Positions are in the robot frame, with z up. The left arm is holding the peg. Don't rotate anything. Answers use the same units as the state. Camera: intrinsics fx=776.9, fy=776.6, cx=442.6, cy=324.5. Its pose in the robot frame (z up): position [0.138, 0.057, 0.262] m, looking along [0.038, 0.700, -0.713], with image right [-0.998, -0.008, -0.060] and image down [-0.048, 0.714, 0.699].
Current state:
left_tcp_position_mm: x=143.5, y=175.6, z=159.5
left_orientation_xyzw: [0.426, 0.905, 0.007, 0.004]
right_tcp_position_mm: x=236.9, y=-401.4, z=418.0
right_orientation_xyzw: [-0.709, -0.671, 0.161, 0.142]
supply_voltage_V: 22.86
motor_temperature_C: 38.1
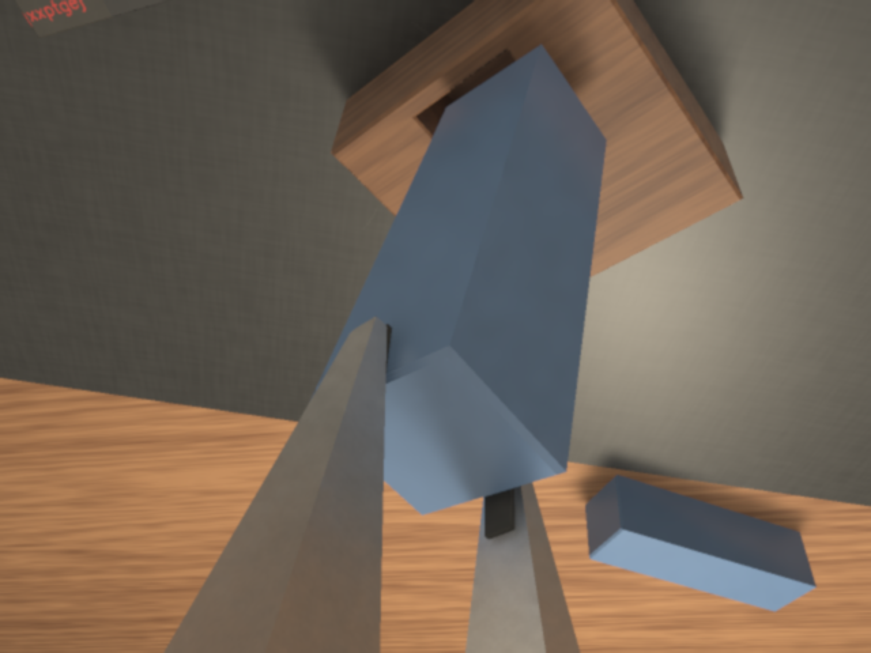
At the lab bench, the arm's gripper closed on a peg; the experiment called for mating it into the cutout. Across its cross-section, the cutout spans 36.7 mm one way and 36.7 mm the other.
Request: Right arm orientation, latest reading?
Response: [-0.709, -0.671, 0.161, 0.142]
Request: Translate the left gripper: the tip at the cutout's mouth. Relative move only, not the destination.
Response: x=9.6, y=7.3, z=-8.6
